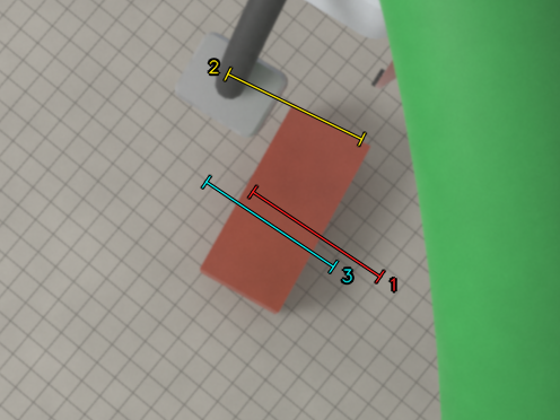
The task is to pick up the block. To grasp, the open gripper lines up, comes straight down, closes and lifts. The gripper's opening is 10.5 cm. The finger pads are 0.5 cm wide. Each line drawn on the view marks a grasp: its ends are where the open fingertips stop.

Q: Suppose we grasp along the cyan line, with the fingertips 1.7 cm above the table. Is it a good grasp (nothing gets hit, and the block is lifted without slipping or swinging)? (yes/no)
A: yes
